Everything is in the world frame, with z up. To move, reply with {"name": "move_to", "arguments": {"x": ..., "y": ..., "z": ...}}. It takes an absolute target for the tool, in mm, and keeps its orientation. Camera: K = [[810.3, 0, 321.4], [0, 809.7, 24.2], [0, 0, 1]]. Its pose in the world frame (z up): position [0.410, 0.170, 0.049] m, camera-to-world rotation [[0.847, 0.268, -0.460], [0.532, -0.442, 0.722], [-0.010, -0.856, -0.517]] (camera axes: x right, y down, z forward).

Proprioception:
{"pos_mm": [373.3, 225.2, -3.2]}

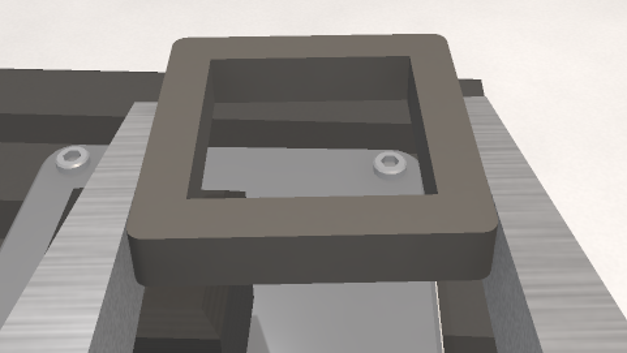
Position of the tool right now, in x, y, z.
[373.3, 225.2, -3.2]
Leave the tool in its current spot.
{"name": "move_to", "arguments": {"x": 373.3, "y": 225.2, "z": -3.2}}
